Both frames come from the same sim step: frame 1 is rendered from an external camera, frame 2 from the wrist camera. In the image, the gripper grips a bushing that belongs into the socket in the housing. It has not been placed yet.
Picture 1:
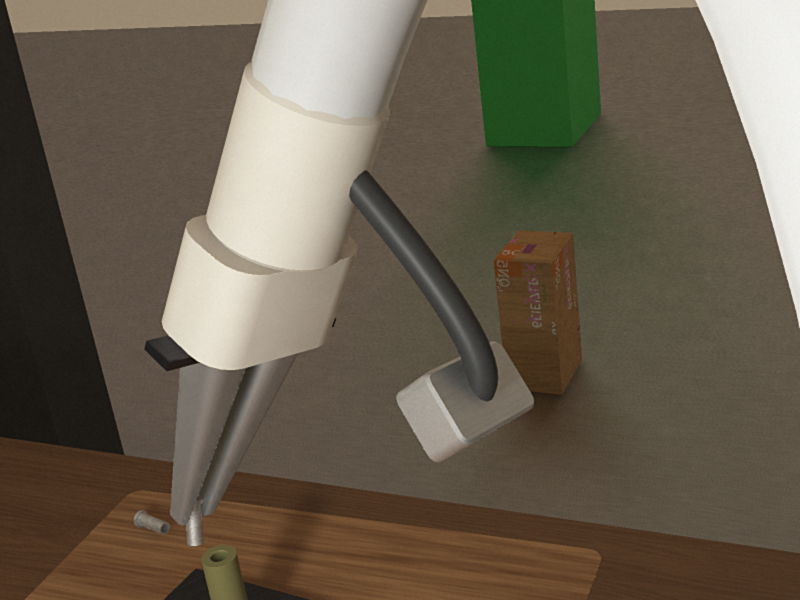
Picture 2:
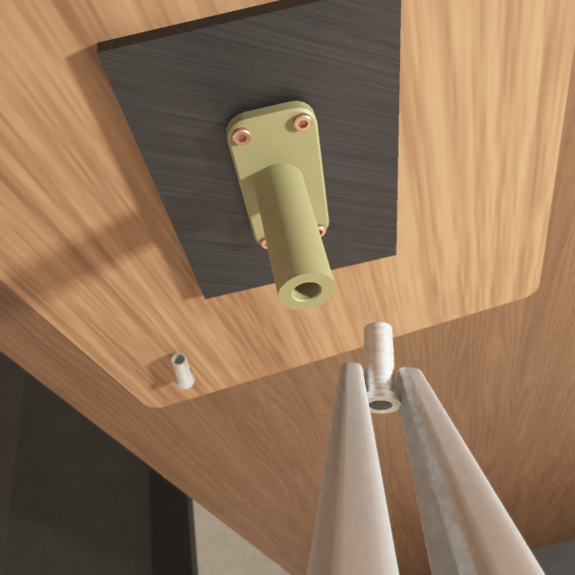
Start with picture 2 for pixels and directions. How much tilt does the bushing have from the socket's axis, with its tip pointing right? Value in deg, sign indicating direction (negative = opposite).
14

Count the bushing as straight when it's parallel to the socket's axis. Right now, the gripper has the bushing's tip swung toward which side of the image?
Right

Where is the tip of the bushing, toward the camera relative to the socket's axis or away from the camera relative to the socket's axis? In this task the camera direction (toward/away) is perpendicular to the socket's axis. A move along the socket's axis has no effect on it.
Toward

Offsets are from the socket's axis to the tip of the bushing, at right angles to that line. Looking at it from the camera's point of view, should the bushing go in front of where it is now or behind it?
behind
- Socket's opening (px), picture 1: (218, 555)
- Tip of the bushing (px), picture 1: (195, 542)
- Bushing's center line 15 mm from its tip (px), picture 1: (193, 516)
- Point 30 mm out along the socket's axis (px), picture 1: (208, 511)
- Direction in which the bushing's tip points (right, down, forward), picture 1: [0.03, 0.98, 0.21]
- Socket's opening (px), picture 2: (306, 292)
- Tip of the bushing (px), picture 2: (377, 329)
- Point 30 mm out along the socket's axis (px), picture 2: (326, 368)
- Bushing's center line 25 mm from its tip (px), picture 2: (380, 405)
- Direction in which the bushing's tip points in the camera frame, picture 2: [0.06, -0.82, 0.57]
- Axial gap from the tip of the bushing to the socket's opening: 22.8 mm
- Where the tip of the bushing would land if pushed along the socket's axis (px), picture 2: (359, 273)
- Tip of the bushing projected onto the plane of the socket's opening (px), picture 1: (203, 577)

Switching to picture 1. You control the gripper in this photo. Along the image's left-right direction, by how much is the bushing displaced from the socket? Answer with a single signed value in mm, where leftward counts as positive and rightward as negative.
+10.5 mm

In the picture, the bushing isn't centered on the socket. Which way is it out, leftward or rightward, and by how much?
Leftward, 10.5 mm
